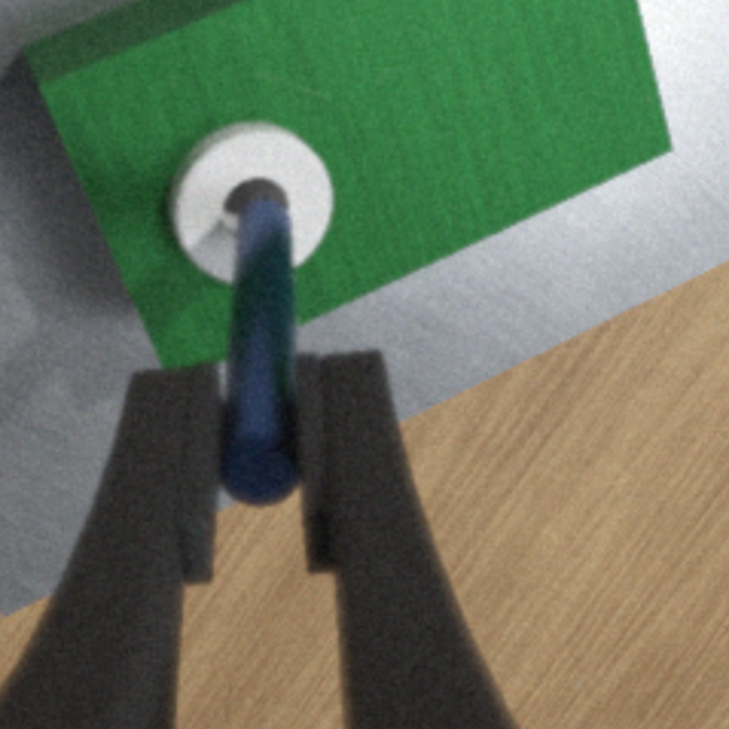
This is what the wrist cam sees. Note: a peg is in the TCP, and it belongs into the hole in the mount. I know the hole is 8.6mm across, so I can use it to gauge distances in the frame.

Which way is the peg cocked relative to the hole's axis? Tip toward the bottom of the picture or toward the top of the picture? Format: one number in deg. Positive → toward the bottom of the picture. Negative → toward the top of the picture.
-1
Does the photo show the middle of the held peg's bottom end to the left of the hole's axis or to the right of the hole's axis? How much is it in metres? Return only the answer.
0.0000 m
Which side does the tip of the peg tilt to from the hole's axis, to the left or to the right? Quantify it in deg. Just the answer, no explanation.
16° right
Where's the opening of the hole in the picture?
[255, 209]
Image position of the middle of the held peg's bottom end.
[264, 224]
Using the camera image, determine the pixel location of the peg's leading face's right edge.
[286, 224]
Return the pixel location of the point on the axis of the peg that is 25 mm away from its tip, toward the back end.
[263, 323]
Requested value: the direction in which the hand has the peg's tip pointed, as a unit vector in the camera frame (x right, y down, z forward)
[-0.03, -0.30, 0.95]
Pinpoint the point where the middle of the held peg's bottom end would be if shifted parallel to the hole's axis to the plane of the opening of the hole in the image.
[256, 212]
